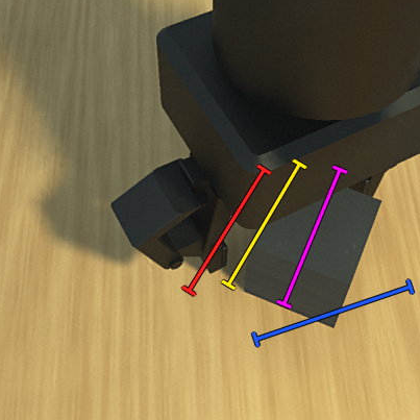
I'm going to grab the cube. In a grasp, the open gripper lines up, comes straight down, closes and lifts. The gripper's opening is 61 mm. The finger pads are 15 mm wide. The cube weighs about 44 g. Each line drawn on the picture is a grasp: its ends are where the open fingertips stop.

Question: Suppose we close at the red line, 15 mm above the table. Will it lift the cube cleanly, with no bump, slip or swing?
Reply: No.
